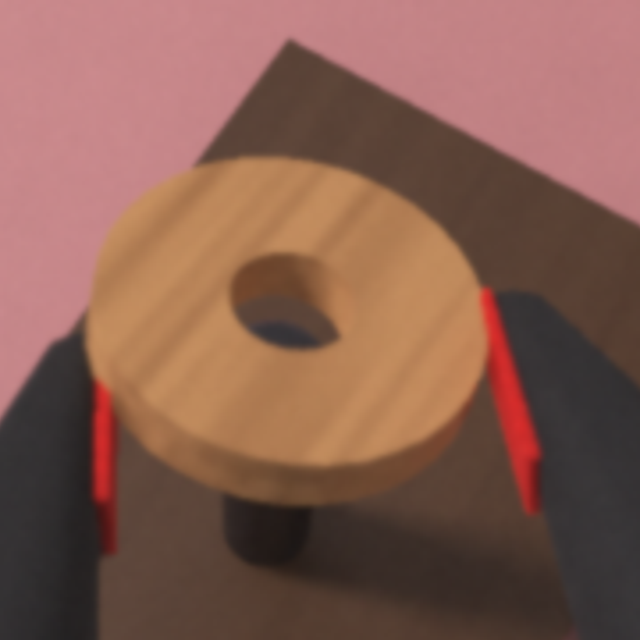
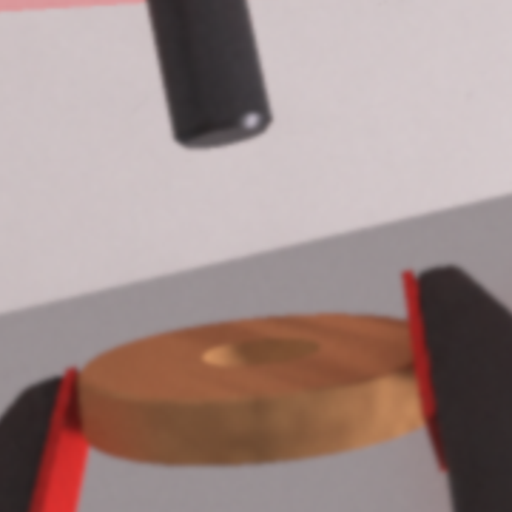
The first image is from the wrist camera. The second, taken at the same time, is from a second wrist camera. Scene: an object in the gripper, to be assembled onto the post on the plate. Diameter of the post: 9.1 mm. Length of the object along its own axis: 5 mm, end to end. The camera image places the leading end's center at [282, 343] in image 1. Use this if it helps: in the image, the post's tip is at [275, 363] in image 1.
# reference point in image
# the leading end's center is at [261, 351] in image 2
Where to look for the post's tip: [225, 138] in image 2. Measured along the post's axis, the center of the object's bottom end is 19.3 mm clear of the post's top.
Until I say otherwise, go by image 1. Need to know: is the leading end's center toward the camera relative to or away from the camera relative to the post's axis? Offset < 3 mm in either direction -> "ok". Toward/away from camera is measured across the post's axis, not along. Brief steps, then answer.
Image 1: leading end at [282, 343], post at [275, 363]
Image 2: leading end at [261, 351], post at [225, 138]
Let g be the gap along the axis, d the offset away from image 1's camera, and s the offset to the right in image 1
s ≈ 0.5 mm
In image 1 it looks 1.5 mm out along the axis: 0.41 g + 0.91 d = 1.5
In image 2 it looks 17.6 mm out along the axis: 0.98 g + 0.19 d = 17.6
Solving: g = 19.3 mm, d = -7.1 mm
Answer: toward

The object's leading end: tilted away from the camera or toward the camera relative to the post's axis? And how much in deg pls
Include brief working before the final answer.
Leading end at [282, 343]
10 mm back along its center line: [303, 255]
If it were straight, that would be at [285, 284]
The difference has a component of 32.7 px away from the camera
At about 12.36 px/mm, that's 32.7 / 12.36 = 2.6 mm
Its back end leans asin(2.6 / 10) = 15° that way, so its leading end points toward the camera
Answer: 15° toward

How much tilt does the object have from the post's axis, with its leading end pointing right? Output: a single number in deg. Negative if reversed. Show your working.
Leading end at [282, 343]
10 mm back along its center line: [303, 255]
If it were straight, that would be at [285, 284]
The difference has a component of 16.6 px right
At about 13.81 px/mm, that's 16.6 / 13.81 = 1.2 mm
Its back end leans asin(1.2 / 10) = 7° that way, so its leading end points left
Answer: -7

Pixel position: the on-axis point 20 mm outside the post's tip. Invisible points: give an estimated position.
[280, 256]

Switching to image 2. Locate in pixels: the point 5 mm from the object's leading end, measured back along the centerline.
[267, 412]

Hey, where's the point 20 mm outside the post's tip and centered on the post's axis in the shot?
[271, 362]

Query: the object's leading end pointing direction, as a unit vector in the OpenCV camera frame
[-0.09, -1.00, -0.03]

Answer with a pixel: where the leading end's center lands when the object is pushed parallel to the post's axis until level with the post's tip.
[214, 124]

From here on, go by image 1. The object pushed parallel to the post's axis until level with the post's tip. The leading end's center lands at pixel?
[276, 441]
